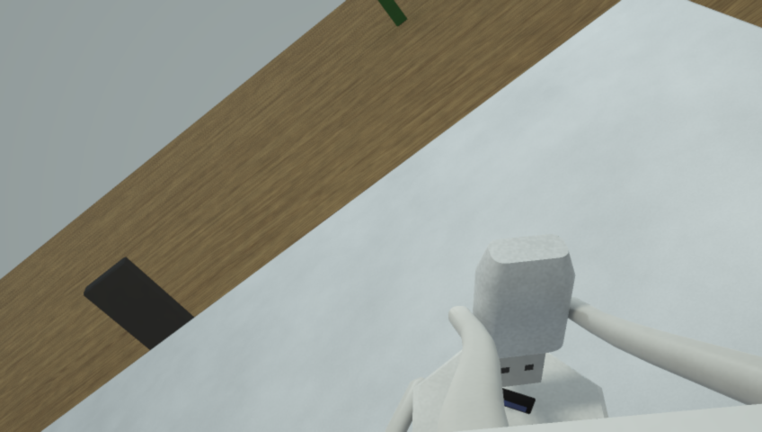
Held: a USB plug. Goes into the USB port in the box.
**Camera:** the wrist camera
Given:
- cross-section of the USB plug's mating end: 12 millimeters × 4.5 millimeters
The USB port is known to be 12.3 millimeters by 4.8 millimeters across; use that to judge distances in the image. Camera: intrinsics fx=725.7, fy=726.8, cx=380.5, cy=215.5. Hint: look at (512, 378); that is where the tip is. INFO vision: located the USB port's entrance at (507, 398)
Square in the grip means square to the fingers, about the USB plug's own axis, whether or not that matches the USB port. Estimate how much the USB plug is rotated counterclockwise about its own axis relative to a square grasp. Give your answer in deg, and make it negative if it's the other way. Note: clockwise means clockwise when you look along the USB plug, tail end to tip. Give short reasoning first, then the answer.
Across its tip, its midline runs from (485, 381) to (538, 375)
Square in the fingers, that would run from (485, 380) to (538, 376)
So it's rolled about 2° counterclockwise
Final answer: +2
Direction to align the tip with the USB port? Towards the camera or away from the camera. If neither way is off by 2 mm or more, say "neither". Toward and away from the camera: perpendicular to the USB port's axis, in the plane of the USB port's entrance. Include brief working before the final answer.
Tip at (512, 378), USB port at (507, 398)
Gap along the axis ≈ 8.7 mm
Pushed straight in, it lands at (510, 403)
Its miss has a component of 4.5 px towards the camera
Scale that way ≈ 3.56 px/mm
Offset = 4.5 / 3.56 = 1.3 mm
Final answer: neither
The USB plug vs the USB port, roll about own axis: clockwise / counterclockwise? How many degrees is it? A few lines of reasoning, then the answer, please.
Across its tip, its midline runs from (485, 381) to (538, 375)
Matched to the USB port, that would run from (486, 369) to (538, 387)
So it's rolled about 33° counterclockwise
Final answer: Counterclockwise, 33°
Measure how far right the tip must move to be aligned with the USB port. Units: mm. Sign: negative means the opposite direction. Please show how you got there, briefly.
Tip at (512, 378), USB port at (507, 398)
Gap along the axis ≈ 8.7 mm
Pushed straight in, it lands at (510, 403)
Its miss has a component of 3.8 px right
Scale that way ≈ 4.44 px/mm
Offset = 3.8 / 4.44 = 0.9 mm
Final answer: -0.9
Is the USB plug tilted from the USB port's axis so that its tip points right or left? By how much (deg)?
Left, 2°
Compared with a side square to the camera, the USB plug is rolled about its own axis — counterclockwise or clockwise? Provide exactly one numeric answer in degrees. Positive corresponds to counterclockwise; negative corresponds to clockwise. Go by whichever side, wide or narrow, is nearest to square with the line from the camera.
+21
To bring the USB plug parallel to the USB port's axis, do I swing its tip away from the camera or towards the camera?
Away
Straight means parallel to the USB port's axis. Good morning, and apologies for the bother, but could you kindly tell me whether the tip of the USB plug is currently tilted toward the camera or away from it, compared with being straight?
Toward
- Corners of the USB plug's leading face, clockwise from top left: (483, 373), (535, 367), (541, 383), (488, 389)
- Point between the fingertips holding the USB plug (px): (512, 309)
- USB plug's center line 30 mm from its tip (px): (524, 276)
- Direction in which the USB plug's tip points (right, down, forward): [0.03, 0.80, 0.60]
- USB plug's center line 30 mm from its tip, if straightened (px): (518, 279)
